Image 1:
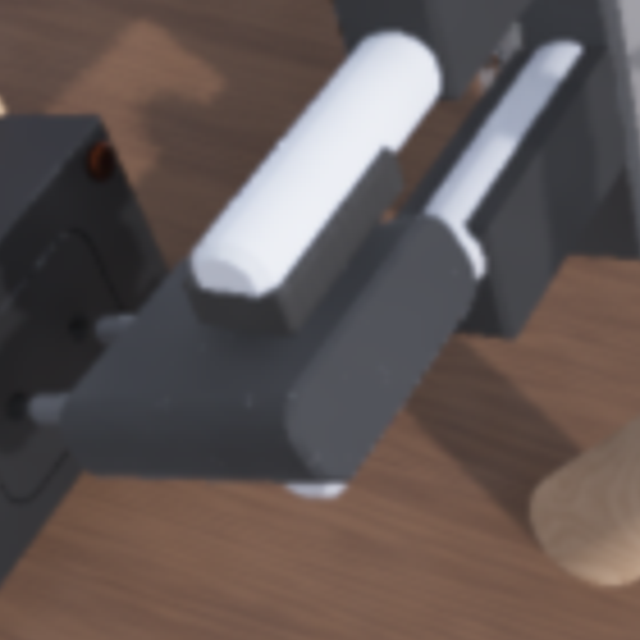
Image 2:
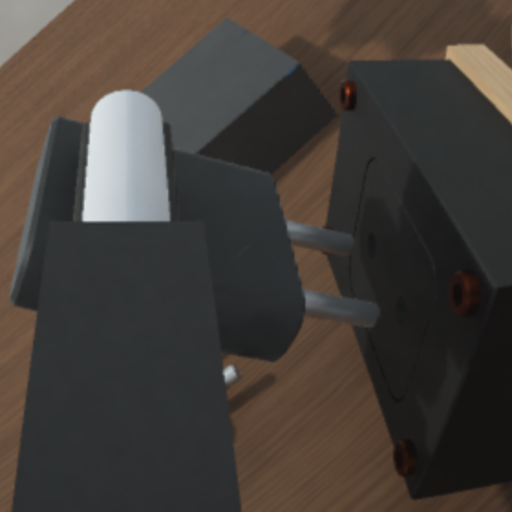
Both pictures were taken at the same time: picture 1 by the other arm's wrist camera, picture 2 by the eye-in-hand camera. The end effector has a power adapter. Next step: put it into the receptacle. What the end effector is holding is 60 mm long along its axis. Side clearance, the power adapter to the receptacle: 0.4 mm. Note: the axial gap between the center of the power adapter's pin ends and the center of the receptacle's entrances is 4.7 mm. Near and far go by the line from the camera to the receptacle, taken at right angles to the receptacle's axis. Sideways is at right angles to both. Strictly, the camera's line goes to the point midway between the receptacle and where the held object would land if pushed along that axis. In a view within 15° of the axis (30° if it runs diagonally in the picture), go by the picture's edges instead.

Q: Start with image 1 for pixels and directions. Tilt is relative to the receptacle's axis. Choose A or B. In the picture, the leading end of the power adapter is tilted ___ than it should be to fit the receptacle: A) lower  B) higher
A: A

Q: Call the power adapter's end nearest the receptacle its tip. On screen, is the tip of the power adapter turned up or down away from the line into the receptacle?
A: down

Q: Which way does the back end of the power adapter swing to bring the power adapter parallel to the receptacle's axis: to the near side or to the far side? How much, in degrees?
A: 14.3 degrees to the far side

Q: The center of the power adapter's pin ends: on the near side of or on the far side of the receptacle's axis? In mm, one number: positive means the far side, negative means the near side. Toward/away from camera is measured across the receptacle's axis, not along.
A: 0.1

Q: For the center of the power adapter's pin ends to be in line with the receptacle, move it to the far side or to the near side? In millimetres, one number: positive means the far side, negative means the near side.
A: -0.1
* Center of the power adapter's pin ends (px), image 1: [71, 369]
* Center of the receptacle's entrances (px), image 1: [48, 366]
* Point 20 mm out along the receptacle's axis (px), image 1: [150, 387]
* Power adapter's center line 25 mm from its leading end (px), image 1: [182, 360]
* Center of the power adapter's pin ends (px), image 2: [362, 279]
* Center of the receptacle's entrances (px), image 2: [385, 276]
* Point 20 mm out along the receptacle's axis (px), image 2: [278, 283]
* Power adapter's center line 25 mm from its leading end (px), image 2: [234, 252]
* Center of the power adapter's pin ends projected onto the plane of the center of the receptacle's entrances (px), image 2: [386, 277]
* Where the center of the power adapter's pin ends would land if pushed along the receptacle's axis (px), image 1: [49, 365]

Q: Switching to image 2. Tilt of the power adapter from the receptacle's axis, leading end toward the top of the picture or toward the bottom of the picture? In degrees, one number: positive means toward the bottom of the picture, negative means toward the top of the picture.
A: 13.5

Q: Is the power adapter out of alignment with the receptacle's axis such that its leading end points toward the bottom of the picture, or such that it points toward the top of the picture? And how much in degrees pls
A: 13.5 degrees down
